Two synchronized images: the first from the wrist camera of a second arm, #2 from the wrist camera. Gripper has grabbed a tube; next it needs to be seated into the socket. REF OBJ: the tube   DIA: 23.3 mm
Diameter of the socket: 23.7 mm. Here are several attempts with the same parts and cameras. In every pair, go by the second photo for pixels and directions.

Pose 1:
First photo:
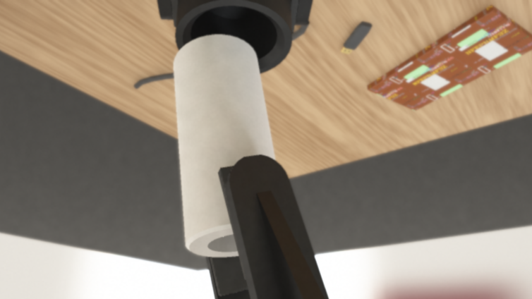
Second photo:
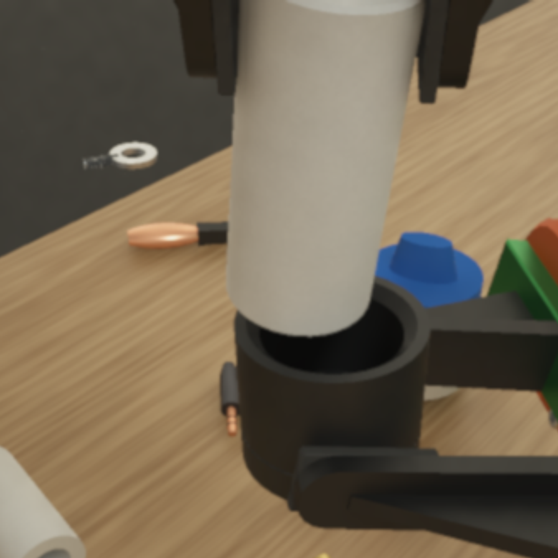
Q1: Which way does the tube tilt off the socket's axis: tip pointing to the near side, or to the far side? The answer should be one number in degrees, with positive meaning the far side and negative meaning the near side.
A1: +7

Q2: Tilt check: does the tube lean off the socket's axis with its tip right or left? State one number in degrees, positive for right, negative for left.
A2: -6

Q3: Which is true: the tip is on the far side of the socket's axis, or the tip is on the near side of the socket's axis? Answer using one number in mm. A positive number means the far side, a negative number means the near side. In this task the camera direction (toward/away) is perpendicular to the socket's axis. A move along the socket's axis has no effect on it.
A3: +3.9
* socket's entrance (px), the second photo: (332, 321)

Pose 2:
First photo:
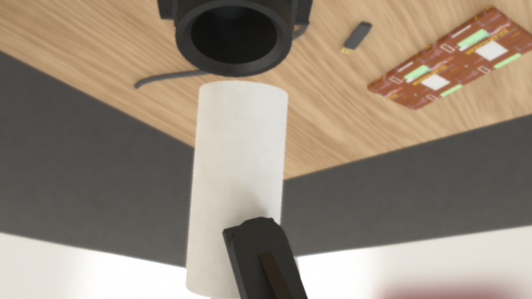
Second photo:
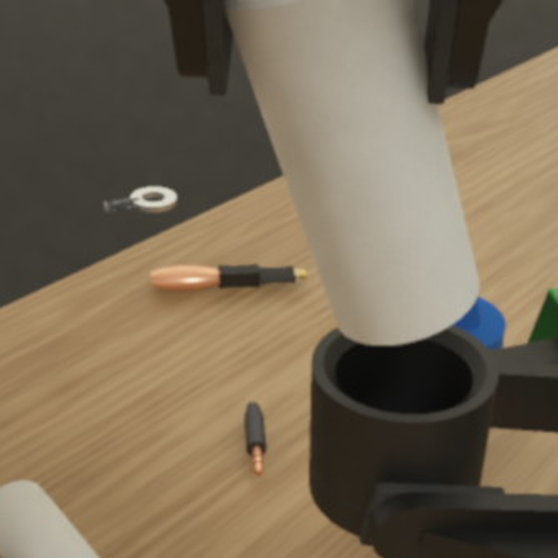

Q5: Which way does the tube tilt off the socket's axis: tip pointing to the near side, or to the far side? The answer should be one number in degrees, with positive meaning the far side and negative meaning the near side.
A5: +3

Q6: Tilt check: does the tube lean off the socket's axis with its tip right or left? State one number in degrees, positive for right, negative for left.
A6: +18

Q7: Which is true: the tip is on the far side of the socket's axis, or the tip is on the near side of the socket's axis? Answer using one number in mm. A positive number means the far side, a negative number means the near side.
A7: -3.3
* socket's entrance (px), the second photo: (405, 364)

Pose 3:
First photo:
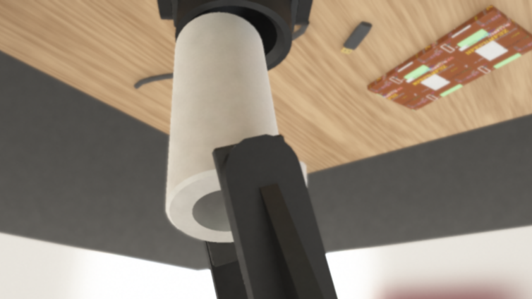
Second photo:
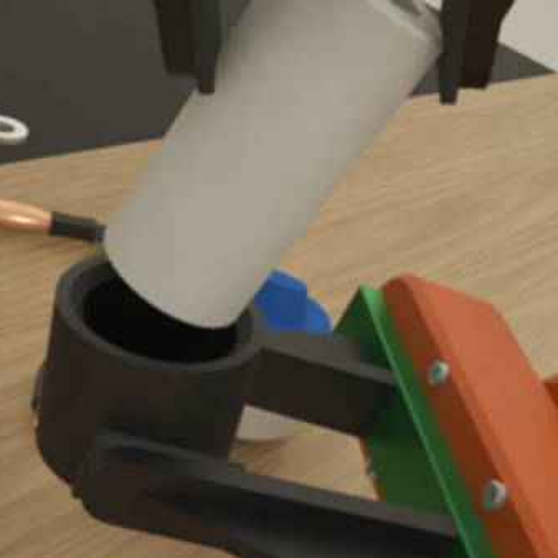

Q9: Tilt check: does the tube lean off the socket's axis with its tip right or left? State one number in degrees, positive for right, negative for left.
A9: -19

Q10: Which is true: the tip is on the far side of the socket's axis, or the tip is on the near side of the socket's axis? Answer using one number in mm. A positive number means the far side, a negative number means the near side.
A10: +3.9
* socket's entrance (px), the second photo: (164, 308)
